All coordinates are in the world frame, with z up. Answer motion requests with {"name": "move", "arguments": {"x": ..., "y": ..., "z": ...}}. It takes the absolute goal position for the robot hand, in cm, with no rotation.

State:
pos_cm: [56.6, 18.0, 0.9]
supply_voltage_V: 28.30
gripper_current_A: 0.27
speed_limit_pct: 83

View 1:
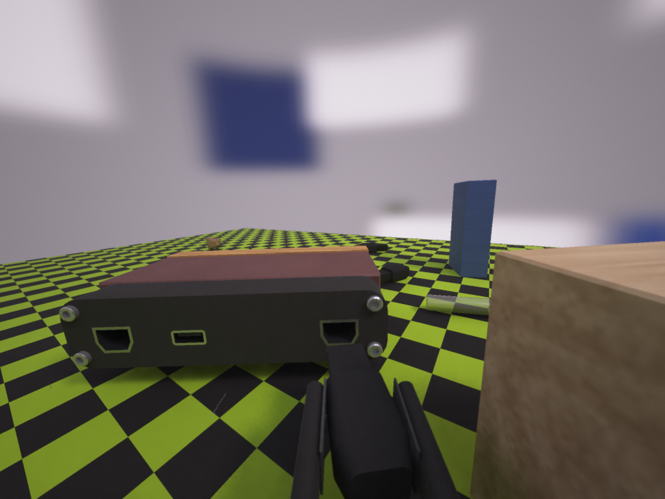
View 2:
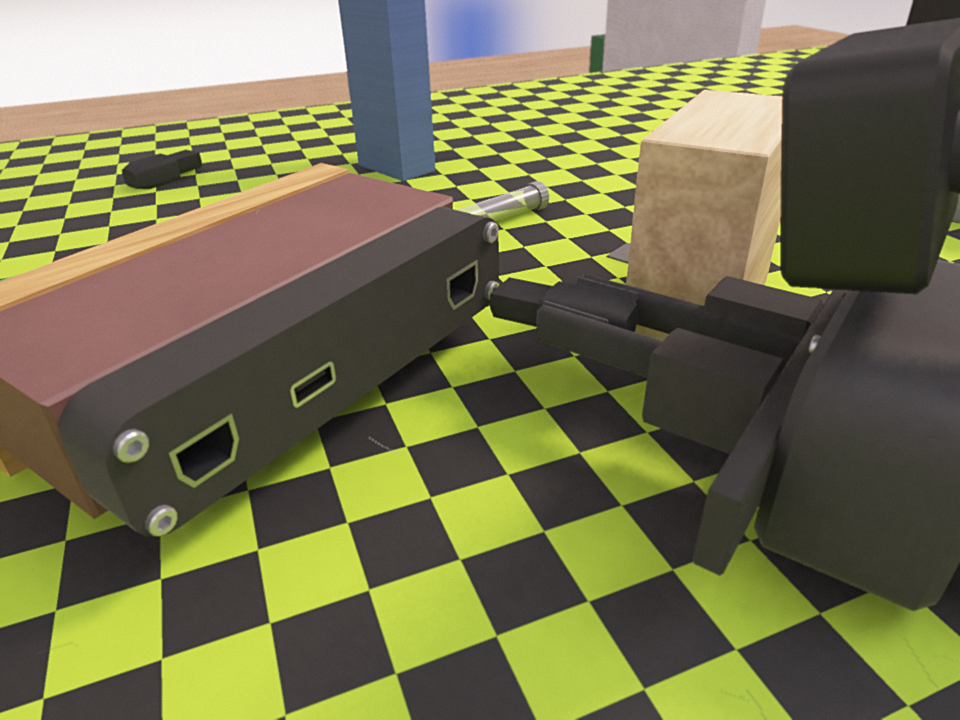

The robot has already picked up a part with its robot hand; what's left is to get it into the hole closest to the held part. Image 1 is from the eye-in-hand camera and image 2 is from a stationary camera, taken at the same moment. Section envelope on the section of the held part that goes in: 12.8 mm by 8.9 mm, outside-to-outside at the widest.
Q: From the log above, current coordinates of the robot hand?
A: [56.6, 18.0, 0.9]
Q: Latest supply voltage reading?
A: 28.30 V
